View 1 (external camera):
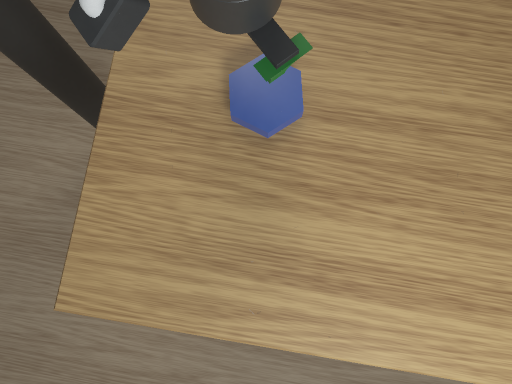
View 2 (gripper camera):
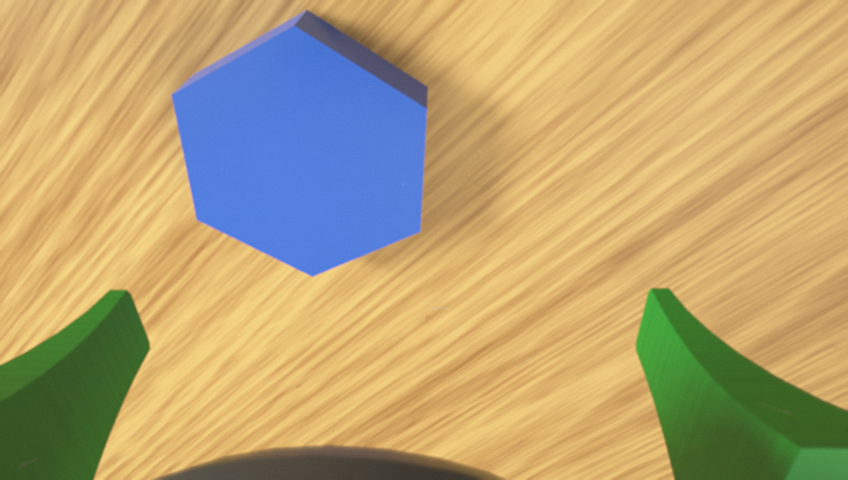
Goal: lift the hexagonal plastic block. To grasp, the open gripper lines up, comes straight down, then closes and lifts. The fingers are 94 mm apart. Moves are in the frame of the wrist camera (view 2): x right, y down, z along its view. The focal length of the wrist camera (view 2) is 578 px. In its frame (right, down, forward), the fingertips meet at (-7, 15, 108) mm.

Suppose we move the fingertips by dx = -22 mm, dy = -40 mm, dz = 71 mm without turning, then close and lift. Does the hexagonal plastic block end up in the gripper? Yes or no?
Yes

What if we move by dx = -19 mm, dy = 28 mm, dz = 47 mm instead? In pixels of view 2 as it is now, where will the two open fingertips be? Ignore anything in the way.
(155, 396) and (503, 397)

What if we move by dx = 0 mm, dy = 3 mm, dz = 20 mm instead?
(184, 318) and (607, 317)

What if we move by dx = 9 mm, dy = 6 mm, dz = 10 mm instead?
(207, 342) and (665, 342)

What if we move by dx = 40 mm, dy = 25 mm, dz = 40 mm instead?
(369, 393) and (738, 394)
